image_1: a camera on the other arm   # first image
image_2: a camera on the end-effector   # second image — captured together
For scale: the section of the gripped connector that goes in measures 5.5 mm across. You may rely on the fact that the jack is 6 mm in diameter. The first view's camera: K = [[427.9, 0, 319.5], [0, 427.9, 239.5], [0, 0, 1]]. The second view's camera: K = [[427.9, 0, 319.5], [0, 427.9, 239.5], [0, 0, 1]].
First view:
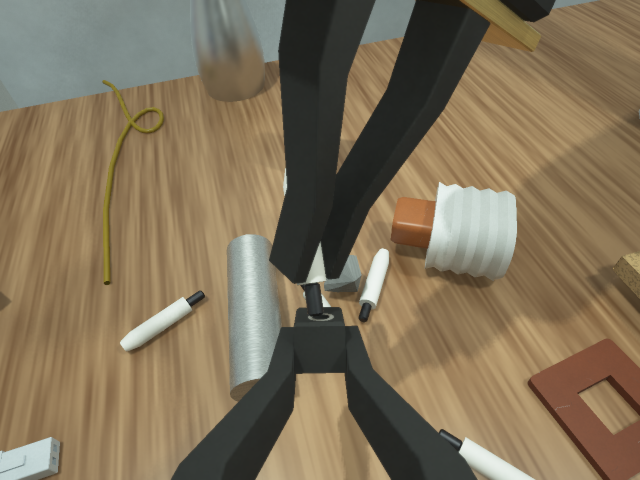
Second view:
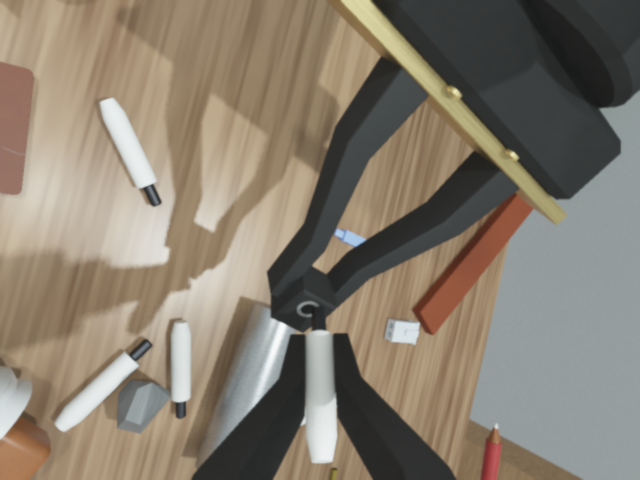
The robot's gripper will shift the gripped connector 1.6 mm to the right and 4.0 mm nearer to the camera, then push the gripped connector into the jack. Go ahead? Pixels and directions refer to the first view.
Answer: No. That move goes the wrong way. Swing the gripped connector's back end 7 degrees to the right and 14 degrees nearer to the camera, pivoting on its tip. Move the gripped connector 1.6 mm to the right and 4.0 mm further from the camera. Then push it straight in.
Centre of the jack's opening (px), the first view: [320, 317]
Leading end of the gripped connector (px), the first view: [316, 315]
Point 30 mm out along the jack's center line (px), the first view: [319, 230]
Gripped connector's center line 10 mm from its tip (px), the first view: [312, 286]
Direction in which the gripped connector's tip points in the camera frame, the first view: [0.15, 0.98, -0.12]
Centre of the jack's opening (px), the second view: [308, 309]
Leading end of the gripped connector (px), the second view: [318, 308]
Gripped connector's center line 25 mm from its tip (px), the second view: [319, 374]
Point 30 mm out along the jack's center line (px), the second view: [314, 378]
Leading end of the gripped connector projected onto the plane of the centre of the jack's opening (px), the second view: [318, 305]
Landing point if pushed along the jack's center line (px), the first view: [316, 320]
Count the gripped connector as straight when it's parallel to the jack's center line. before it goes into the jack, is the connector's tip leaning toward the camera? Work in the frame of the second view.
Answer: yes
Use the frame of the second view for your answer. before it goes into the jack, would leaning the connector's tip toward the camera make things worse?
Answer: yes
